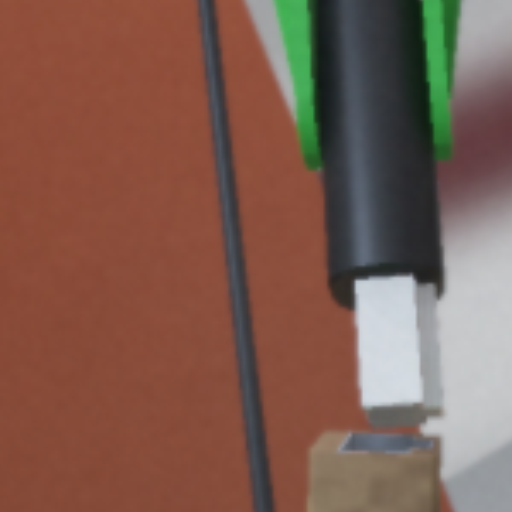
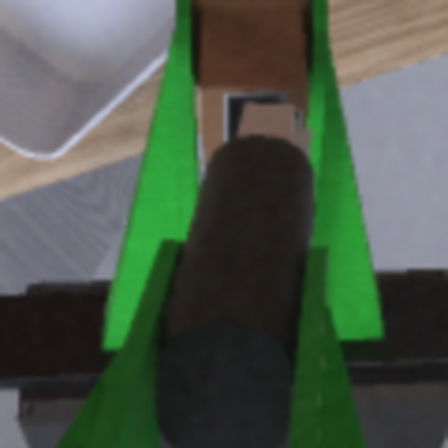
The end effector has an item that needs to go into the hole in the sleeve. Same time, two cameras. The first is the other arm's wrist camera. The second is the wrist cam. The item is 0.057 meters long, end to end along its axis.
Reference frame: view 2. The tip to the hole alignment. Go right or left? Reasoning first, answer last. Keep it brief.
Tip at (269, 143), hole at (254, 127)
Gap along the axis ≈ 3.1 mm
Pushed straight in, it lands at (268, 127)
Its miss has a component of 13.9 px right
Scale that way ≈ 7.43 px/mm
Offset = 13.9 / 7.43 = 1.9 mm
Final answer: left

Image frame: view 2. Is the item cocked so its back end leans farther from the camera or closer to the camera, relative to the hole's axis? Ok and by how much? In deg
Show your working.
If it were straight, the item would be seen about 46° from end-on
It's seen about 25° from end-on
Its back end leans 46 - 25 = 21° closer to the camera, so its tip points farther from the camera
Final answer: 21 deg closer
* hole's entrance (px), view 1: (378, 442)
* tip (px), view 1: (396, 416)
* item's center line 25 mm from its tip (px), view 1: (383, 213)
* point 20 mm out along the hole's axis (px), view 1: (384, 267)
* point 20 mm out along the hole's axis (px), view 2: (259, 241)
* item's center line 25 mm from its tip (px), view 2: (253, 233)
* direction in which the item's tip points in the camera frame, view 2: [-0.01, -0.35, 0.94]
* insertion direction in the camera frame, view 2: [-0.11, -0.66, 0.74]
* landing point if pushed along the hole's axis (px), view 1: (395, 443)
